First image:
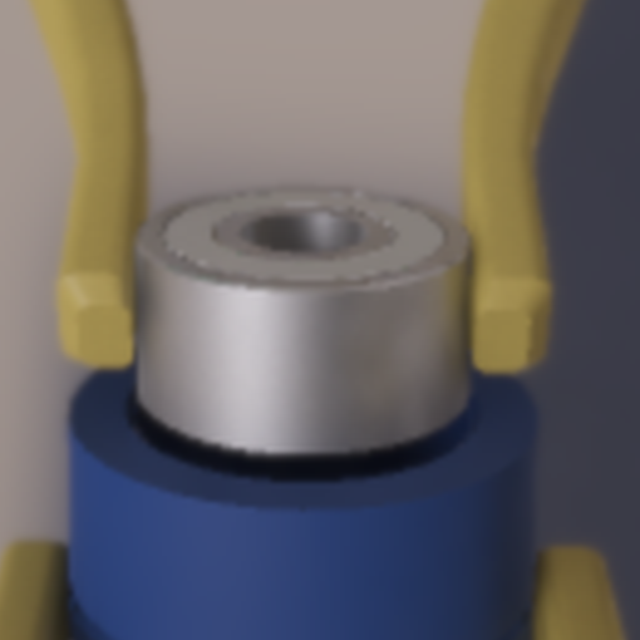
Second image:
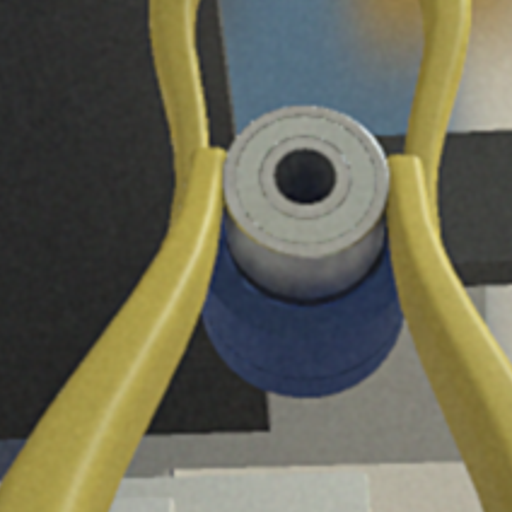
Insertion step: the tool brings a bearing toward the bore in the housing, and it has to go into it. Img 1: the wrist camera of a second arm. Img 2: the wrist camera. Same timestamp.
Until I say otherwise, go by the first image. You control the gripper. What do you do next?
It's lined up and straight, so slide it straight in.
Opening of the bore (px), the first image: (302, 405)
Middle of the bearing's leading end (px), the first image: (302, 384)
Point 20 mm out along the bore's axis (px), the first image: (304, 171)
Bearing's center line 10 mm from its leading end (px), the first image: (303, 268)
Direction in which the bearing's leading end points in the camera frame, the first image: [0.00, 0.99, 0.16]
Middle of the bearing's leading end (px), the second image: (304, 217)
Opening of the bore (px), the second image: (304, 223)
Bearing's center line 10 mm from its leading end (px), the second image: (304, 186)
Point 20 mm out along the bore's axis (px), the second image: (305, 158)
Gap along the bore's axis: 2 mm
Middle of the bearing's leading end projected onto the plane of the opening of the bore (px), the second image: (304, 223)
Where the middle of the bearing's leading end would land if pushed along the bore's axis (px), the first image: (302, 405)
